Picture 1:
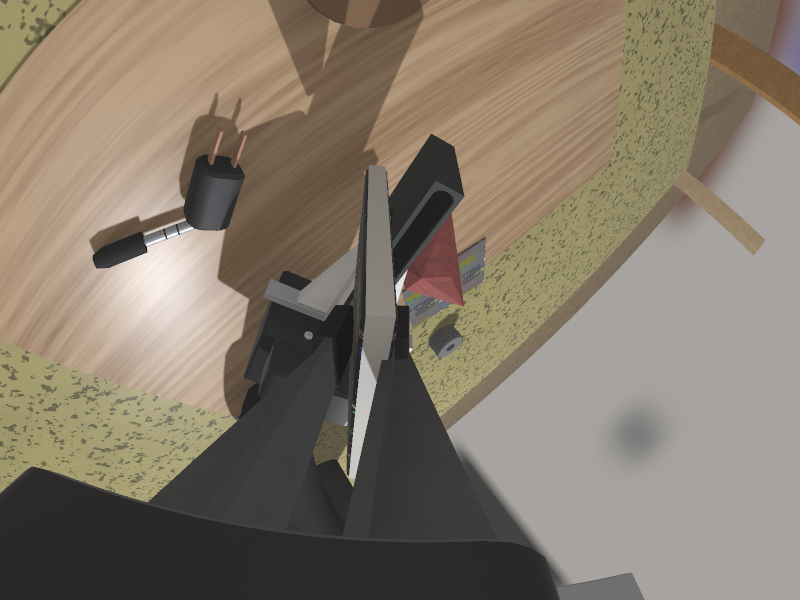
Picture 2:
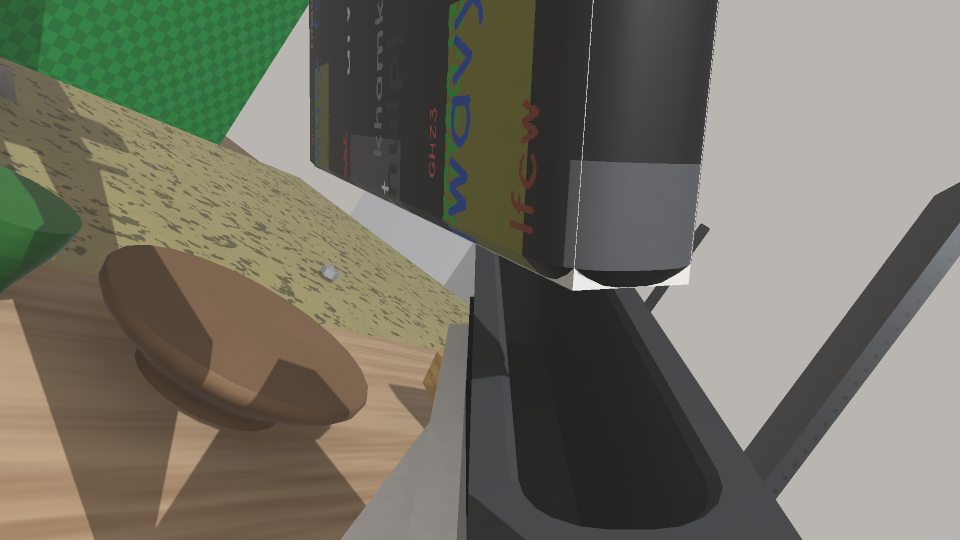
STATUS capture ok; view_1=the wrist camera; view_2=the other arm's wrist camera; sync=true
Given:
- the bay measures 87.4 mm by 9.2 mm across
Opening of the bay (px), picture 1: [394, 263]
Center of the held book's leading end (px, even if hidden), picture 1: [366, 256]
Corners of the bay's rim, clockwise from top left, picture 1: [436, 189], [455, 199], [363, 319], [348, 313]
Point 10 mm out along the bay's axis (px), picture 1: [394, 277]
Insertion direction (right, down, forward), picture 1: [0.03, -0.71, 0.70]
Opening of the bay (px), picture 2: [541, 247]
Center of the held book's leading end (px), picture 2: [402, 193]
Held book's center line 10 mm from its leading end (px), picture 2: [404, 95]
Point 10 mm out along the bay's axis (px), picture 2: [544, 152]
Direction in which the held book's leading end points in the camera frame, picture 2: [-0.04, 0.98, 0.19]
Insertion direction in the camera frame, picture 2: [0.00, 0.96, 0.29]
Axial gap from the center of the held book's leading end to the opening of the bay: 5.5 mm
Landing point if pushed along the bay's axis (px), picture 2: [404, 244]
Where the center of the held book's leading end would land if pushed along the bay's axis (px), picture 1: [367, 249]
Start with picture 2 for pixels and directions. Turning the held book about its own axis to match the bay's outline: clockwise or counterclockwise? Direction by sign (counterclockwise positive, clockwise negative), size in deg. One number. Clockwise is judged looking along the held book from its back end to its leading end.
-21.3
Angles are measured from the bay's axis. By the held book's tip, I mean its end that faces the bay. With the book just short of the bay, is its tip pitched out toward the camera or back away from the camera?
Out toward the camera
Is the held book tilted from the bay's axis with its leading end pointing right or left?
Left
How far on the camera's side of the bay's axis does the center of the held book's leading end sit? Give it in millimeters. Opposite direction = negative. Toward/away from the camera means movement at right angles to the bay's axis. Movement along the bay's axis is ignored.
-1.2
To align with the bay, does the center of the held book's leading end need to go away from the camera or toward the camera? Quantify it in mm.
1.2 mm toward
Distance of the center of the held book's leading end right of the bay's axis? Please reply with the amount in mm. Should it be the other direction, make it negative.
-14.7
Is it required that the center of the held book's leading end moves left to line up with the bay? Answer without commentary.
No
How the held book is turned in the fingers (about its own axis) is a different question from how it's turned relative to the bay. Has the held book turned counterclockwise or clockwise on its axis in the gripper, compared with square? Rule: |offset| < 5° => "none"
Clockwise
